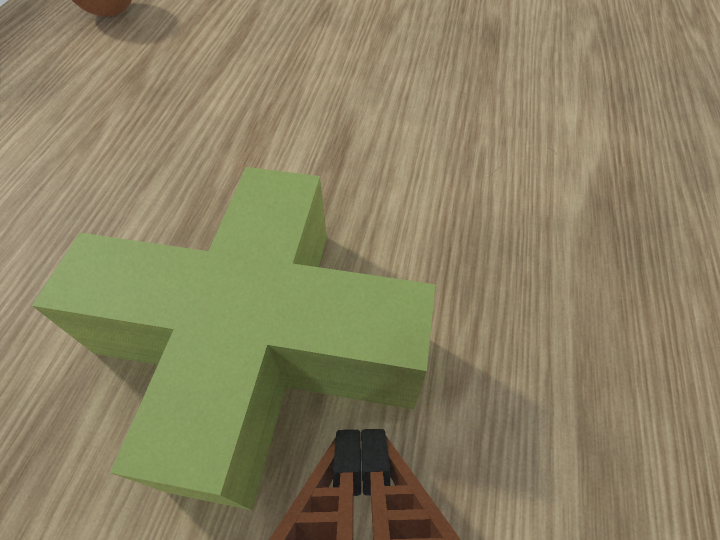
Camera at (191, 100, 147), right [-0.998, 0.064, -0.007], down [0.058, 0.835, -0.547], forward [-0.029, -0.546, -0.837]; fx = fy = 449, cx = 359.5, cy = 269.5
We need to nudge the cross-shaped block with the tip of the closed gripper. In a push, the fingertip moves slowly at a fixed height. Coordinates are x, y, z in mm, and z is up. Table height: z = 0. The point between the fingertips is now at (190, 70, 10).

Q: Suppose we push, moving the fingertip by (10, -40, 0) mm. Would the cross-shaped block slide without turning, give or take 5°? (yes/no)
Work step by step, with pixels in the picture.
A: The push goes from (360, 440) to (322, 318).
In the picture, it goes mostly up.
The center of mass is at (248, 322). Projected to the push's height, it's at (253, 332).
The push's line passes right of the center of mass.
Pushing up, right of the center of mass, turns it counterclockwise.
Answer: no
